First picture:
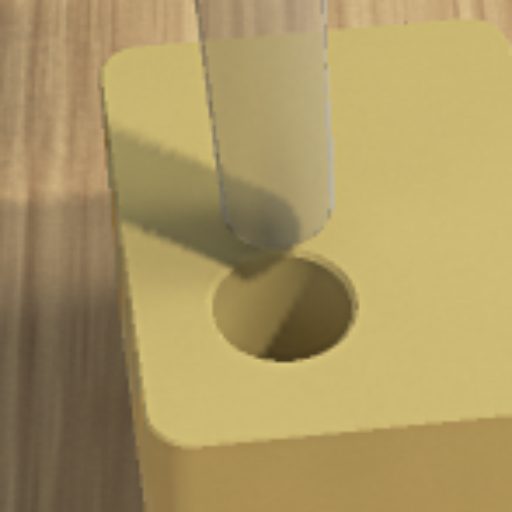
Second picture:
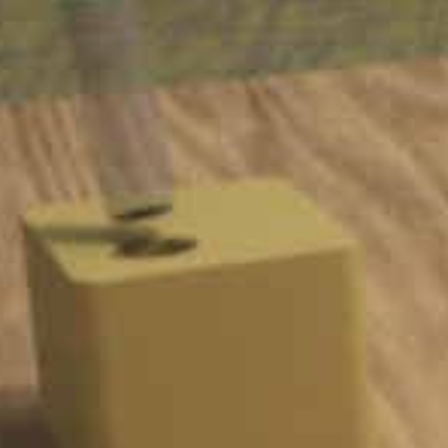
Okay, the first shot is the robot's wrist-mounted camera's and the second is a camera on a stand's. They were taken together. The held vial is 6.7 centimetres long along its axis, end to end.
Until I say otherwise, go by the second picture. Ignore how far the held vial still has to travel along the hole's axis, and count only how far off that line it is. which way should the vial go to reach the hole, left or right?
right

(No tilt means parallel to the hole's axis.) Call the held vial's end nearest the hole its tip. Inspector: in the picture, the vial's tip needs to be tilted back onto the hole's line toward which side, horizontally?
Left

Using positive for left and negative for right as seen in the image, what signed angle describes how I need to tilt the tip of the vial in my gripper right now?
6°

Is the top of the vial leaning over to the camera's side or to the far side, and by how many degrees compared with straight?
To the far side, 2 degrees.

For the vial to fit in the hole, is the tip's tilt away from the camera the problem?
No

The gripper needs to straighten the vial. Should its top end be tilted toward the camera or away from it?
toward

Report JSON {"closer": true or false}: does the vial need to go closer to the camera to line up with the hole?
{"closer": true}

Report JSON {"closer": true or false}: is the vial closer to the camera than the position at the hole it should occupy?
{"closer": false}

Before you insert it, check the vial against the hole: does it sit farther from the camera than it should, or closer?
Farther
